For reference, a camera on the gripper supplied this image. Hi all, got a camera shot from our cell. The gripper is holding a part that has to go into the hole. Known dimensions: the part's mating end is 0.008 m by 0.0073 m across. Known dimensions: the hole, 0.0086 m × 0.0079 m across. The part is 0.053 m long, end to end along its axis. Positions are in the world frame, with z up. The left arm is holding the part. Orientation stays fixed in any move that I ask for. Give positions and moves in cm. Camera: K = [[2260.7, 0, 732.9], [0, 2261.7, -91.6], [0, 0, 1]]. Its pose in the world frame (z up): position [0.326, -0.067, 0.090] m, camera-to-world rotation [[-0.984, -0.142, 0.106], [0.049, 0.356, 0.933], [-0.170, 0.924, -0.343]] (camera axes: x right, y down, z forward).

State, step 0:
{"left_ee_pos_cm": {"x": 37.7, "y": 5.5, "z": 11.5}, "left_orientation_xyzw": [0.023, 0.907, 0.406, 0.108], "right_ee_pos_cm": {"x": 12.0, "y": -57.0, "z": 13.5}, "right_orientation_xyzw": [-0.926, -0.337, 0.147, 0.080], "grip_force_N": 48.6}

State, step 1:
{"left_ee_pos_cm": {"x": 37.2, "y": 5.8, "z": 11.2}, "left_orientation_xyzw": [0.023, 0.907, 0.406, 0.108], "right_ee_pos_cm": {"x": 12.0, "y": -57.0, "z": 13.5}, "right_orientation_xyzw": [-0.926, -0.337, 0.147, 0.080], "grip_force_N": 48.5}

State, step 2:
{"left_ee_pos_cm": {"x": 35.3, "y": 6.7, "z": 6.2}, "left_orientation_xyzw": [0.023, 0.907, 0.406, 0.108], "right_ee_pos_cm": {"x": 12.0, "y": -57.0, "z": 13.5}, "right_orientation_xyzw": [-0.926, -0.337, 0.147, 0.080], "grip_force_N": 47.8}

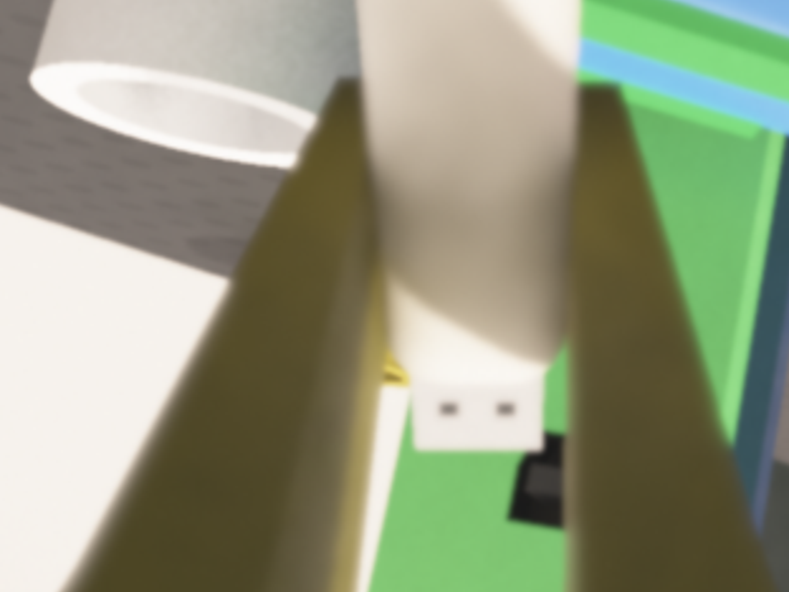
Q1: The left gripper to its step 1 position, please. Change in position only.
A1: {"x": 1.9, "y": -0.9, "z": 5.0}

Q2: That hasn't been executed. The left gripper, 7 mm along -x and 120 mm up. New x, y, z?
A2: {"x": 34.6, "y": 6.7, "z": 18.2}

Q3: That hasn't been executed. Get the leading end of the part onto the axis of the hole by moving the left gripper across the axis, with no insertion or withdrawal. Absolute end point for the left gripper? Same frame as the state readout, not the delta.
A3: {"x": 35.3, "y": 6.7, "z": 6.2}

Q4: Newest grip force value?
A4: 47.8 N
